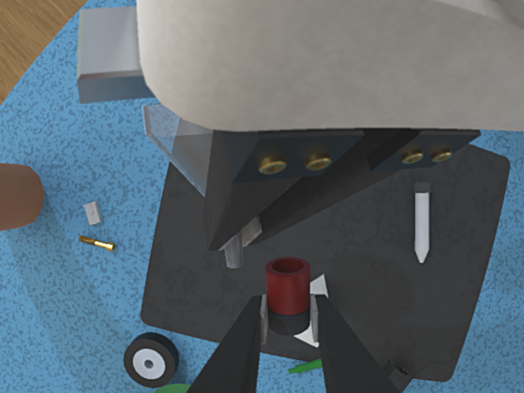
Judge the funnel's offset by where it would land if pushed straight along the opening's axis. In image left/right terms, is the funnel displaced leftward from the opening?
Yes

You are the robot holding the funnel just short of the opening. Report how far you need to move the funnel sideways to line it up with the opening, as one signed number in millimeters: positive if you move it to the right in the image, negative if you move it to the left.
+21 mm

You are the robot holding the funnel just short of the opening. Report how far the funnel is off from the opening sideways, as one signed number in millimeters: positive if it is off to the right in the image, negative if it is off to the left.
-21 mm

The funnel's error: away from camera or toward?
Away from the camera.

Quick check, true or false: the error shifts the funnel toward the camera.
False
